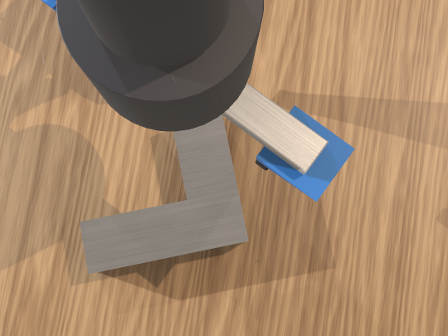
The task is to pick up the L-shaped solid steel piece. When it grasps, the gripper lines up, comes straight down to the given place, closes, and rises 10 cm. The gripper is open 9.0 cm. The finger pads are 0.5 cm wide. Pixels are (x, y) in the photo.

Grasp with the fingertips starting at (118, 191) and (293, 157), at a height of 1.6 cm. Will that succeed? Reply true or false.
true
